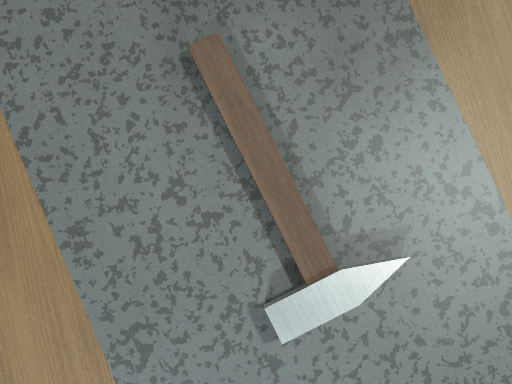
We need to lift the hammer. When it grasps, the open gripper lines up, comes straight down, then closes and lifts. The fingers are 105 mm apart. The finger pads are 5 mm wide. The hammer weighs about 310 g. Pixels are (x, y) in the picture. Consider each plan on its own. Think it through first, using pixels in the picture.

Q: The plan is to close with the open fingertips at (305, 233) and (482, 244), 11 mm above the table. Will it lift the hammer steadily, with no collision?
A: Way in: a finger hits the hammer at (306, 236).
Answer: No

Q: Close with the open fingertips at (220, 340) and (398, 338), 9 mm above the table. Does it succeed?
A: Way in: clear.
The fingers overlap it by 13 mm from their tips.
They only catch its edge, so the first finger pushes it aside.
Answer: No.
